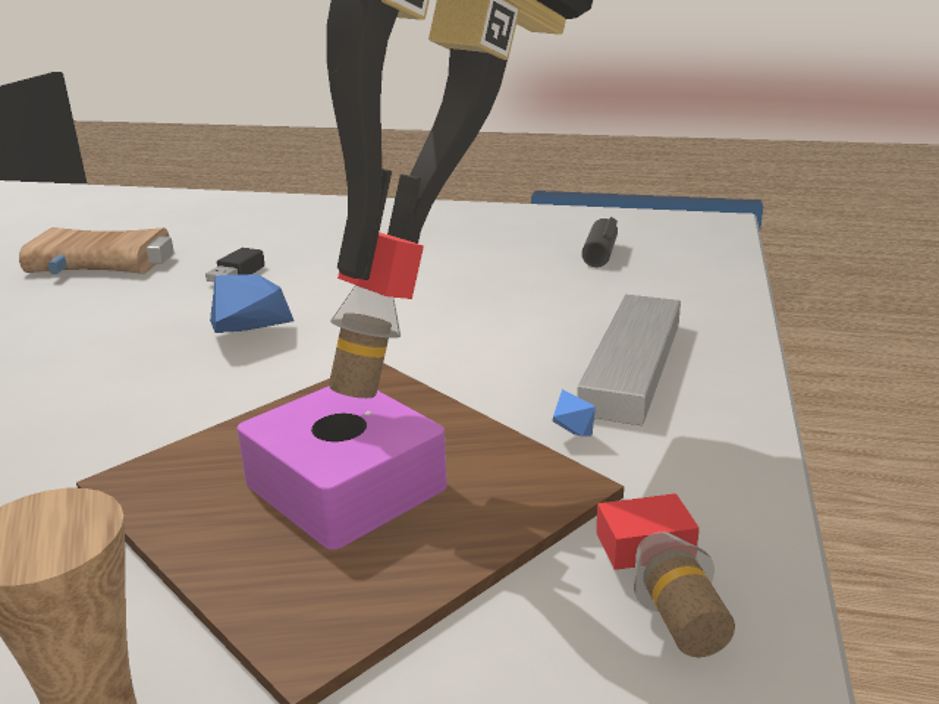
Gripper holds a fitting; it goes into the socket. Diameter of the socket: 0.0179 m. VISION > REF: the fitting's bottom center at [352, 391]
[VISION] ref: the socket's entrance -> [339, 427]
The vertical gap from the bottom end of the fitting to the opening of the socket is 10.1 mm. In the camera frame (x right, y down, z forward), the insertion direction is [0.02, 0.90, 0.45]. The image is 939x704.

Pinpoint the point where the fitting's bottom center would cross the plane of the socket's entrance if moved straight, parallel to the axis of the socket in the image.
[354, 418]

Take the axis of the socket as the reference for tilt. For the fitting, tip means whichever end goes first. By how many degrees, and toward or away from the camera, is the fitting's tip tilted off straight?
14.1 degrees, toward the camera.

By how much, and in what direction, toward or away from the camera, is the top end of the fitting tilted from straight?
14.1° away from the camera

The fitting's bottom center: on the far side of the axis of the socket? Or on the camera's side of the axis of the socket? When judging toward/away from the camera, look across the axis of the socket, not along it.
far side

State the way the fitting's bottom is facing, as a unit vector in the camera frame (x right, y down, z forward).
[-0.23, 0.96, 0.17]

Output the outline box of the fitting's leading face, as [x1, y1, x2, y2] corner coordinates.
[329, 384, 374, 398]

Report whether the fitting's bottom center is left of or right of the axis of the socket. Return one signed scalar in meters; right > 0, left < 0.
0.0053

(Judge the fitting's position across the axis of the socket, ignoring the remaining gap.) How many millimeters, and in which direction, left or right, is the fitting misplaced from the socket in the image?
5.3 mm, right

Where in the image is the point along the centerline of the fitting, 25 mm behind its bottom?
[368, 316]

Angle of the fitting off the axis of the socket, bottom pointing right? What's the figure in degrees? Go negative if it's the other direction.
-16.9

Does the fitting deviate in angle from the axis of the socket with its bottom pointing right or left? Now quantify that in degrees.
16.9° left

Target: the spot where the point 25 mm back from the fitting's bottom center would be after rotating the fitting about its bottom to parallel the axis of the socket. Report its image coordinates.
[345, 321]
